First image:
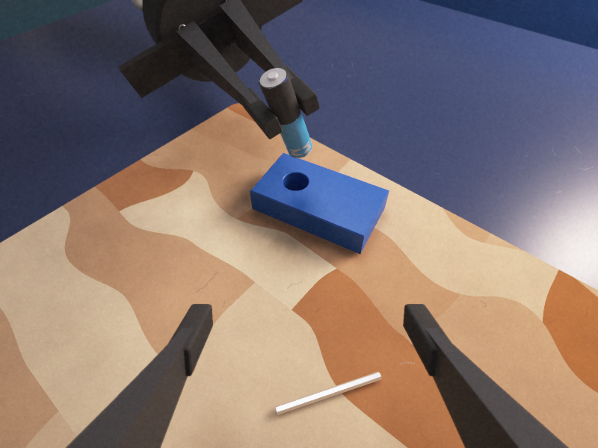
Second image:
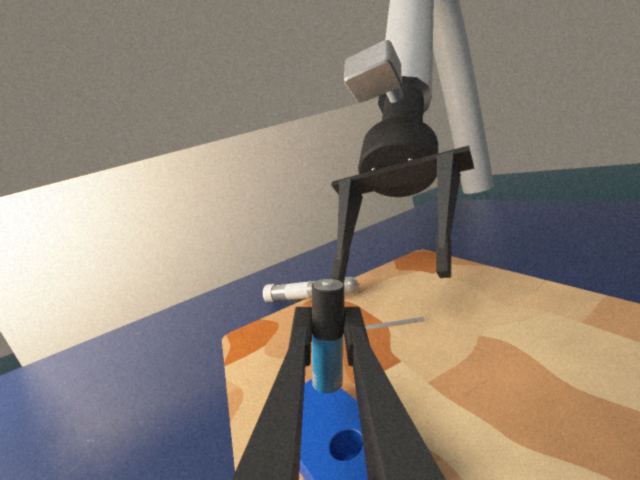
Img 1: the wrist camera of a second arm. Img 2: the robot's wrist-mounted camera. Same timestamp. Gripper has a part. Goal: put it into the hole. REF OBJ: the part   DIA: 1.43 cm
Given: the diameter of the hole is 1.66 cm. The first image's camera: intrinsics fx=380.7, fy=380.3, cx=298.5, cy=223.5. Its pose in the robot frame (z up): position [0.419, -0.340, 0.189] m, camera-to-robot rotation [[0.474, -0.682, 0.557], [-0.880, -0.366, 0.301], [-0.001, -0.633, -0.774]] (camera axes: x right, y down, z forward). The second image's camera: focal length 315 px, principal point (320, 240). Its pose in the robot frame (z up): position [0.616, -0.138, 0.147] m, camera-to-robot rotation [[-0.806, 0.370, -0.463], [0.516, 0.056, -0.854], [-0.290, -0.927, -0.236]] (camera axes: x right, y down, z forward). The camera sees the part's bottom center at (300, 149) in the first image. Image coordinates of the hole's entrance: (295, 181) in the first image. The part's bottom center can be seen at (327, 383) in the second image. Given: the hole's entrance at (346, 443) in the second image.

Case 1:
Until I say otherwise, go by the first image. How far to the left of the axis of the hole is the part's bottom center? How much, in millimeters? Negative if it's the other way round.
-2.9
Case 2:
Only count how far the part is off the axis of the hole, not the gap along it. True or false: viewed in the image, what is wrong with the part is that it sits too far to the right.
True
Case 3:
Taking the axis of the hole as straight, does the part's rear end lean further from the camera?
no
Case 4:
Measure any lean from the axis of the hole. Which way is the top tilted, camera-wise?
Toward the camera.
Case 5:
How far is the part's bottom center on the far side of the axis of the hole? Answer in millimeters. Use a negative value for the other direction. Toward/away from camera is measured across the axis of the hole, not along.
-5.0
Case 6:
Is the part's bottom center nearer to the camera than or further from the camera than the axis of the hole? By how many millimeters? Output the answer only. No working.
5.0 mm nearer
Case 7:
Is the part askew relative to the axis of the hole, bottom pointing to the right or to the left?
right
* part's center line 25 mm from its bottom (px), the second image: (327, 335)
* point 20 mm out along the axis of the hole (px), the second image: (334, 410)
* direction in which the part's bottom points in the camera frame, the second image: [0.00, 0.97, 0.25]
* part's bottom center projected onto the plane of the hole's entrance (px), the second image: (344, 433)
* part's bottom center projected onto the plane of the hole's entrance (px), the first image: (300, 186)
